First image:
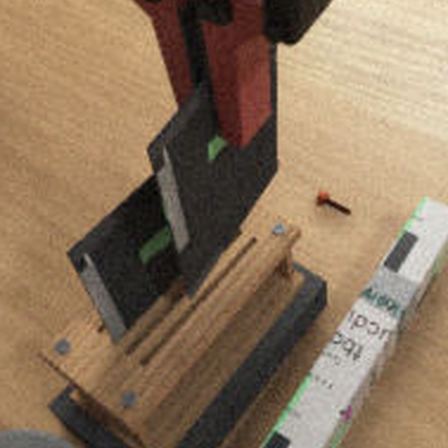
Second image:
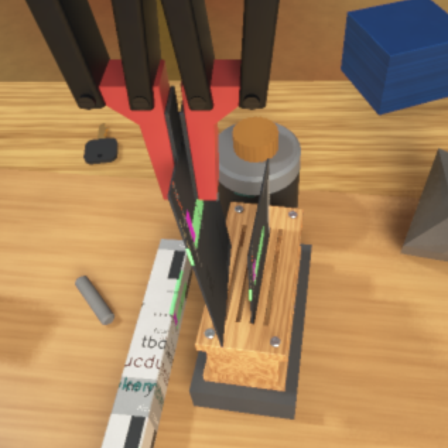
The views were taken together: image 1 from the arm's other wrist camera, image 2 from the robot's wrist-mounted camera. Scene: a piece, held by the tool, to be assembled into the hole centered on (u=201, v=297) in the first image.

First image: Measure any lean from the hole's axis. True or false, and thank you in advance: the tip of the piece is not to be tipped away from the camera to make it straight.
True
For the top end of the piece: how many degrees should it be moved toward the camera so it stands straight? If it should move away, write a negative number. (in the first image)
-8°
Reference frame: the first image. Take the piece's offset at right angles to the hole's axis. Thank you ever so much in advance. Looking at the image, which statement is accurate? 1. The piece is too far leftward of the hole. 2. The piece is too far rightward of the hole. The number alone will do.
2
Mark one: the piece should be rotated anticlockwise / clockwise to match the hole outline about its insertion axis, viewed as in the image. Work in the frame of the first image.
clockwise
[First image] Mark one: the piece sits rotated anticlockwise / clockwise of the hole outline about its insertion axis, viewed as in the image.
anticlockwise
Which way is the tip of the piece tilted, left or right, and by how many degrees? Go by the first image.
Left, 2 degrees
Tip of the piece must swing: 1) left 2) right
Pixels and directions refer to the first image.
2
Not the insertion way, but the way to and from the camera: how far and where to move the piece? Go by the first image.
13.1 mm closer to the camera
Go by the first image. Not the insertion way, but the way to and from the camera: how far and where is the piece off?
13.1 mm too far from the camera
